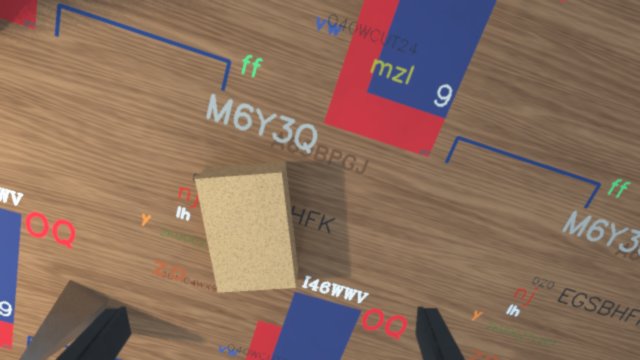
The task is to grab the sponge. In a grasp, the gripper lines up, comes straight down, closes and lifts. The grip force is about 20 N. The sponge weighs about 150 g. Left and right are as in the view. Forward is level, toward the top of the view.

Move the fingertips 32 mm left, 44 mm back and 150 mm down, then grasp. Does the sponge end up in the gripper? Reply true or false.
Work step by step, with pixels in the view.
Open fingertips: (189, 236) and (327, 235)
Their height above the table: 33 mm
Way in: clear.
Between the pads: nothing. They close 5 mm short of it.
Answer: false

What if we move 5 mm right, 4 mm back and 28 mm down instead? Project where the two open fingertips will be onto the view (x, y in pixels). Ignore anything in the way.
(171, 284) and (412, 284)

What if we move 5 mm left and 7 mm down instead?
(124, 307) and (398, 307)

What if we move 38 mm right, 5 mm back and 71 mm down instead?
(260, 240) and (457, 239)
